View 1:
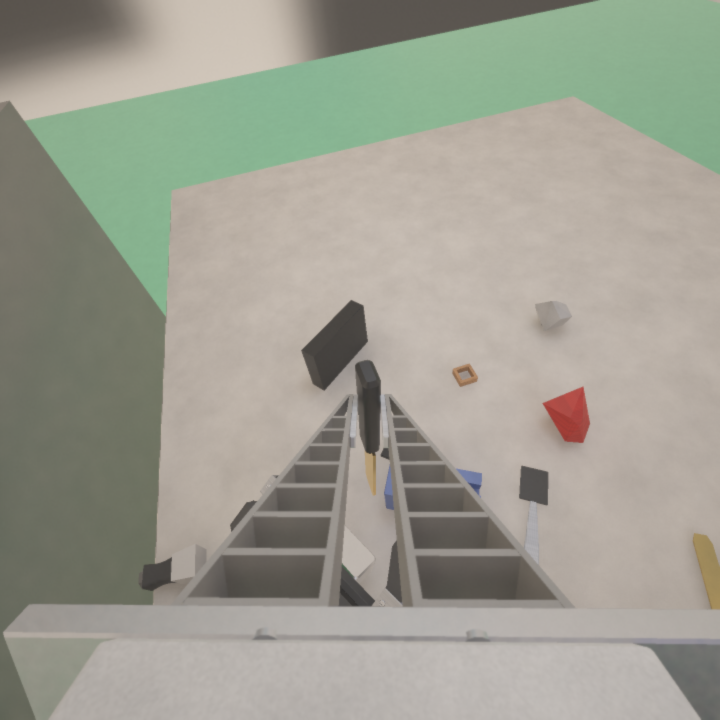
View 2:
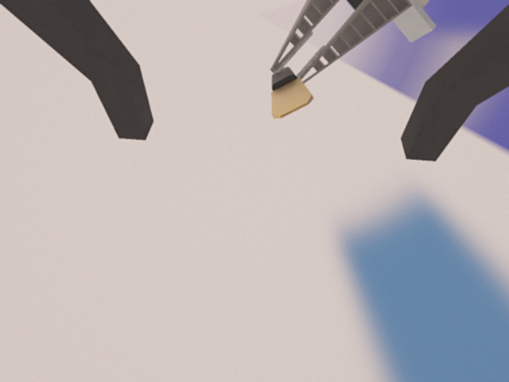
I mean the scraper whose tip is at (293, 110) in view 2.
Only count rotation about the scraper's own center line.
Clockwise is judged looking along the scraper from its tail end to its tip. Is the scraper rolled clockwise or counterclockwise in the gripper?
counterclockwise

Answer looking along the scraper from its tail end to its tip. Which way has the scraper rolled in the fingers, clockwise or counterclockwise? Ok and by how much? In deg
18 degrees counterclockwise

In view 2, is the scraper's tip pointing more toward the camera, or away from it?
toward
